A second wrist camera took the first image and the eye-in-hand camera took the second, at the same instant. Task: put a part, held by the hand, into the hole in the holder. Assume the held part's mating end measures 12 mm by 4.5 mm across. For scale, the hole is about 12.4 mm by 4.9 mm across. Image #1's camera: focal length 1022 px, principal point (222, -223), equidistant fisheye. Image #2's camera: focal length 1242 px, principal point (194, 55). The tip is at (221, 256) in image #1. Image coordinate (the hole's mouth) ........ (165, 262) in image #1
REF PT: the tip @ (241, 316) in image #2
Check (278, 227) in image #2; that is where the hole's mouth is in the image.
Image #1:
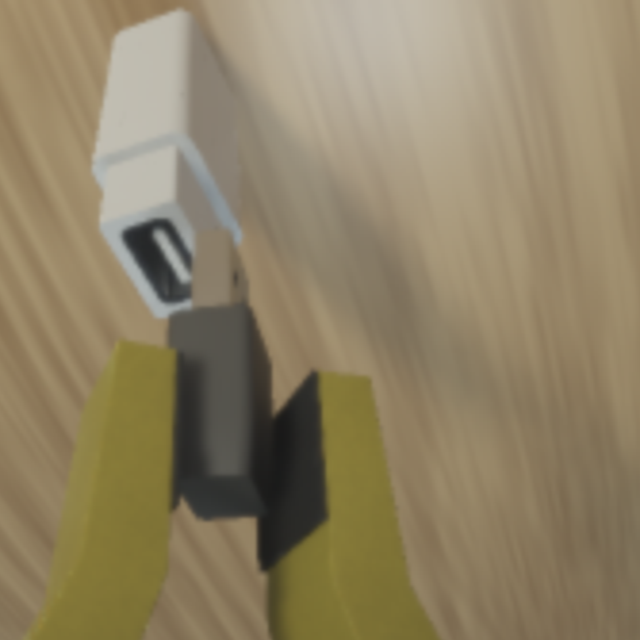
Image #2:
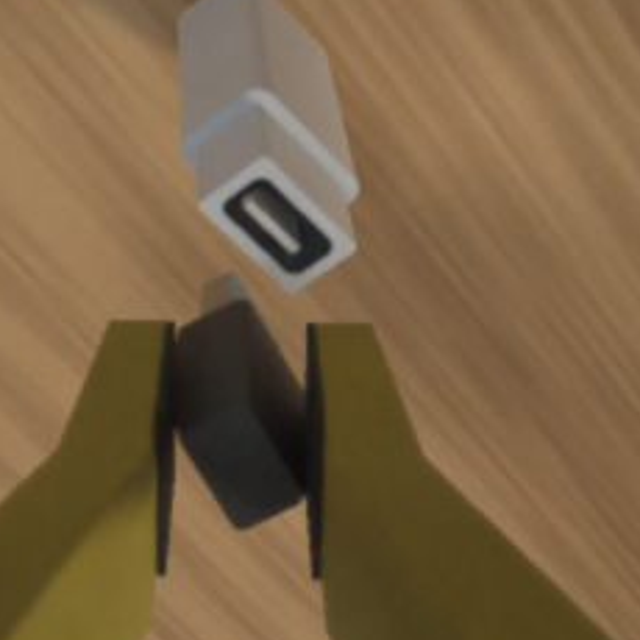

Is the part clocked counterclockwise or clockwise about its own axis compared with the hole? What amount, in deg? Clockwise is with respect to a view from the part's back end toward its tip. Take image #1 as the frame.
clockwise, 11°
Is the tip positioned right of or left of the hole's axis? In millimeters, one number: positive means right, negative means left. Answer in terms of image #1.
7
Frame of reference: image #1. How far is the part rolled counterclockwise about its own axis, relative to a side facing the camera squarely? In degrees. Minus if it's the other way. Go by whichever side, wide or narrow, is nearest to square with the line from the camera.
12
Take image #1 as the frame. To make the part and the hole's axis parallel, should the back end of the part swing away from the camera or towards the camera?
towards
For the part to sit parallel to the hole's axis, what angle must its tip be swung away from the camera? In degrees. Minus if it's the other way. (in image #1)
14
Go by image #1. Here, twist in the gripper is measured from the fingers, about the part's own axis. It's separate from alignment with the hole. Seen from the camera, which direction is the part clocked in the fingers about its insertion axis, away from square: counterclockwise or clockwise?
counterclockwise
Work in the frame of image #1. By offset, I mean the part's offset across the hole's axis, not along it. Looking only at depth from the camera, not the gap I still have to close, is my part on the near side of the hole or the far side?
It's on the near side.
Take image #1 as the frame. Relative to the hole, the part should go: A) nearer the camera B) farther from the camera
B
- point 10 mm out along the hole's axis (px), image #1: (163, 313)
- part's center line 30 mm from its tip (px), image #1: (221, 476)
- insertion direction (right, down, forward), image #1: [-0.02, -0.23, 0.97]
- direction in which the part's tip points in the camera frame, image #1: [0.00, -0.45, 0.89]
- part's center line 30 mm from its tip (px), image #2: (241, 452)
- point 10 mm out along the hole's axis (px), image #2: (285, 277)
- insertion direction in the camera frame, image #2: [-0.02, -0.46, 0.89]
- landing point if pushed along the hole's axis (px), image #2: (239, 282)
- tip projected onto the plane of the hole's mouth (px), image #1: (220, 224)
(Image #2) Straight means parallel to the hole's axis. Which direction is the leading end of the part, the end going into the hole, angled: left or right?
right
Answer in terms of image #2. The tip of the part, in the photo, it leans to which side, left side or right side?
right
